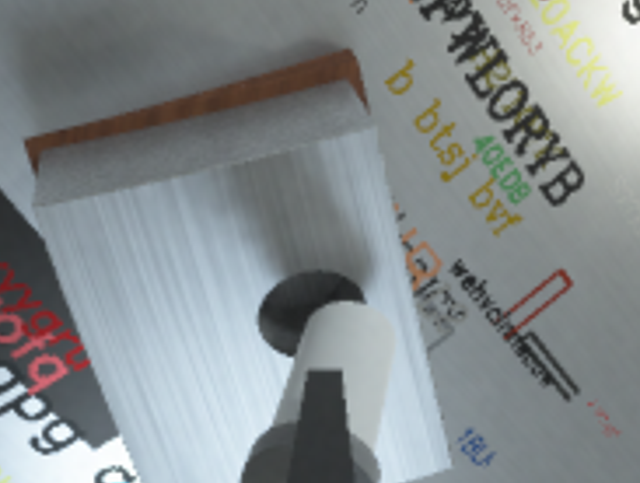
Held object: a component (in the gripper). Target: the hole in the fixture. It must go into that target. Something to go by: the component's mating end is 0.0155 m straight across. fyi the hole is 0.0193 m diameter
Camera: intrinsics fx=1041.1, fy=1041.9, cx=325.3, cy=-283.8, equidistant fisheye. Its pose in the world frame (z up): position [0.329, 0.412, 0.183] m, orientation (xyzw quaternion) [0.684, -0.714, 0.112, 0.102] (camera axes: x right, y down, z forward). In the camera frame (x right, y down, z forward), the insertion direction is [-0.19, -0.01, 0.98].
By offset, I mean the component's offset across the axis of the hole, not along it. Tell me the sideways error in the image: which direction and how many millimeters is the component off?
Right, 5.0 mm
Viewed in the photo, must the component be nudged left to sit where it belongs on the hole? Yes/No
Yes
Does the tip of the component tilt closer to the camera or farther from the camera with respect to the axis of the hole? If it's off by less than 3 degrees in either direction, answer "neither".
farther
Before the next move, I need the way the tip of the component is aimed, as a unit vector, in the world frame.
[0.00, -0.45, -0.89]
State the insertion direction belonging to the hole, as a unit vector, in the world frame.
[0.02, -0.12, -0.99]
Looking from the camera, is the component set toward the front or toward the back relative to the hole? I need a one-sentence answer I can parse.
It is set toward the back.
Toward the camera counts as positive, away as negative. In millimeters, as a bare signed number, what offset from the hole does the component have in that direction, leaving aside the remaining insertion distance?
-1.8
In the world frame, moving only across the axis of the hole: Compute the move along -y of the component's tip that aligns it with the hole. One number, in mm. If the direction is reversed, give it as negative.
-5.3
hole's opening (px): x=312, y=316
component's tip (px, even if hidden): x=351, y=335
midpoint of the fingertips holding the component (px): x=322, y=445
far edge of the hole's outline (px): x=327, y=355
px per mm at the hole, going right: 5.8
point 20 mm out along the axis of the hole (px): x=334, y=380
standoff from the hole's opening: 6.9 mm
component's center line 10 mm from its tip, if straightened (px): x=364, y=367
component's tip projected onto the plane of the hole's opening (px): x=342, y=314
